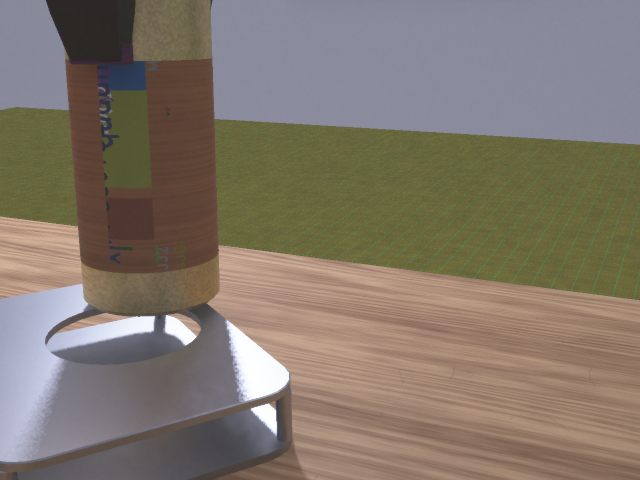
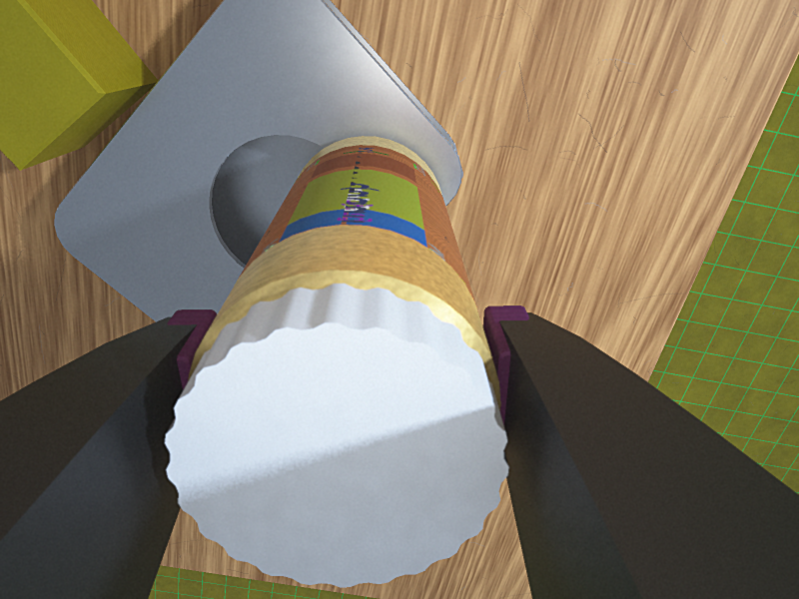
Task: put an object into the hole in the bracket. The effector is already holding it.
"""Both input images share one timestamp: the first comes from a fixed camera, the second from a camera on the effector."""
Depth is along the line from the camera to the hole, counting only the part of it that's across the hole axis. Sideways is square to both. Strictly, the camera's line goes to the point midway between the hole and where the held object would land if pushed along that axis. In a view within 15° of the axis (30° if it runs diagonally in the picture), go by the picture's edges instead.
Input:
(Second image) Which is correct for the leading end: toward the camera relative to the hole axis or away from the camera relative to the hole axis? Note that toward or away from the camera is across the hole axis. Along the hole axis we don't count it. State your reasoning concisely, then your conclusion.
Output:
The second image: leading end at (367, 212), hole at (287, 214)
The first image: leading end at (153, 295), hole at (124, 331)
Let g be the gap along the axis, d the offset away from the second image's camera, and s the offset to the right in the second image
s ≈ 24.5 mm
In the second image it looks -16.6 mm out along the axis: 0.37 g + 0.92 d - 0.15 s = -16.6
In the first image it looks 12.5 mm out along the axis: 0.92 g - 0.32 d + 0.22 s = 12.5
Solving: g = 2.5 mm, d = -15.1 mm
So: toward
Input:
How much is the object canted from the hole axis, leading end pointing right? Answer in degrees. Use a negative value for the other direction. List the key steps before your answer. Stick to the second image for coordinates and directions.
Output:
Leading end at (367, 212)
50 mm back along its center line: (361, 269)
If it were straight, that would be at (352, 268)
The difference has a component of 8.4 px right
At about 3.78 px/mm, that's 8.4 / 3.78 = 2.2 mm
Its rear end leans asin(2.2 / 50) = 3° that way, so its leading end points left
So: -3
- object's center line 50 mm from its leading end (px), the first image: (146, 168)
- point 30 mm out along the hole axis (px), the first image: (117, 251)
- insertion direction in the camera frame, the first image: [0.01, 0.95, 0.30]
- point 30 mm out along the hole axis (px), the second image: (266, 244)
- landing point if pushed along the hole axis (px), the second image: (368, 210)
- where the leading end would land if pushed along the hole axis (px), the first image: (153, 301)
